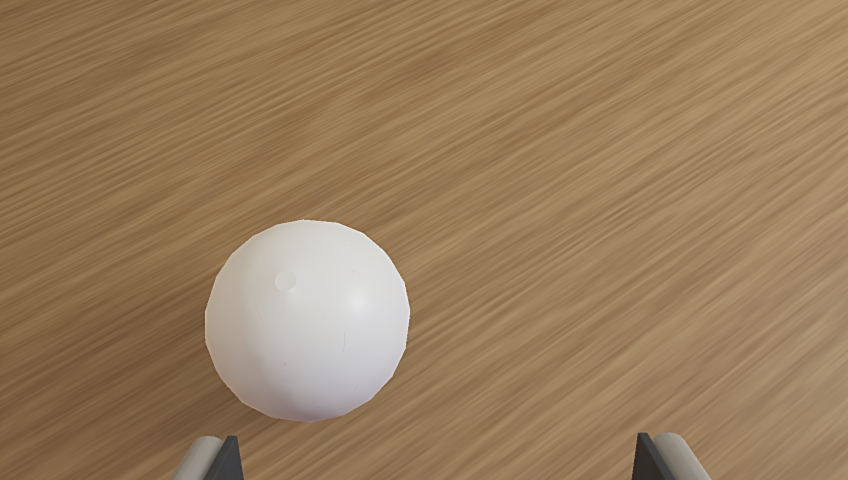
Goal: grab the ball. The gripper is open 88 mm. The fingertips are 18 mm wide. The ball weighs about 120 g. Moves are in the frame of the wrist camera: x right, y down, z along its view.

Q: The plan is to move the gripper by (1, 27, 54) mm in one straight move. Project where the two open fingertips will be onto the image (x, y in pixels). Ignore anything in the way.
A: (304, 477) and (570, 476)

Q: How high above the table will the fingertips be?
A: 34 mm

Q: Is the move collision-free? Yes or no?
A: Yes

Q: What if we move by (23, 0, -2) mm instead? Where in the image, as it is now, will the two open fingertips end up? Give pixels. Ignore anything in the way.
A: (340, 472) and (739, 469)

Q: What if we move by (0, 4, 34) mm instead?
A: (283, 430) and (585, 428)

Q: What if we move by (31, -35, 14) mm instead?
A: (385, 307) and (734, 303)

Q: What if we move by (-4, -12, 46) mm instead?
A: (280, 363) and (558, 361)

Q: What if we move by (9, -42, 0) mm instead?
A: (281, 283) and (671, 278)

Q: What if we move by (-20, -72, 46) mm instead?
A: (232, 176) and (510, 171)
